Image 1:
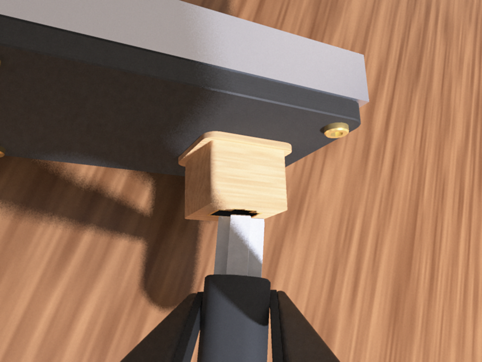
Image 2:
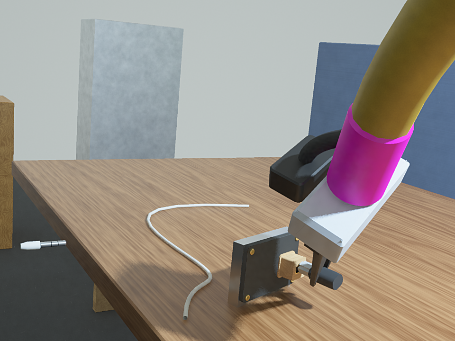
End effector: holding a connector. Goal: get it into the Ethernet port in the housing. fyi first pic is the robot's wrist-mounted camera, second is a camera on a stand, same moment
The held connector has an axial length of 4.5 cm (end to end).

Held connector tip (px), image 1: (242, 220)
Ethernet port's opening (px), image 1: (234, 214)
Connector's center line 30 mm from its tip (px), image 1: (233, 342)
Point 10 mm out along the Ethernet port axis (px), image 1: (235, 251)
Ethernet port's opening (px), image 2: (299, 269)
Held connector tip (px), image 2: (301, 266)
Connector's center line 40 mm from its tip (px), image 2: (333, 280)
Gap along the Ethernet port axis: 0.0022 m
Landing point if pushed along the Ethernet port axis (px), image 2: (299, 265)
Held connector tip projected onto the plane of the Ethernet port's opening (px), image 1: (241, 211)
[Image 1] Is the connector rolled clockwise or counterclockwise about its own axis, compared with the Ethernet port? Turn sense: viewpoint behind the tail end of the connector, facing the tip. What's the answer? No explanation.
Counterclockwise
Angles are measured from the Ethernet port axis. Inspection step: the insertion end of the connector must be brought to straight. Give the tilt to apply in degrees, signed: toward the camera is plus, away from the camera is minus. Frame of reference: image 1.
2°
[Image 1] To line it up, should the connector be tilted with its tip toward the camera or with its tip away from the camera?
Tilt it 2° with its tip toward the camera.
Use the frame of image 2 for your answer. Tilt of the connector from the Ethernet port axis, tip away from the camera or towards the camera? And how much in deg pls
Away, 5°
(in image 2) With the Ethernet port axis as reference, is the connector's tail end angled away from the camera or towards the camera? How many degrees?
Towards, 5°
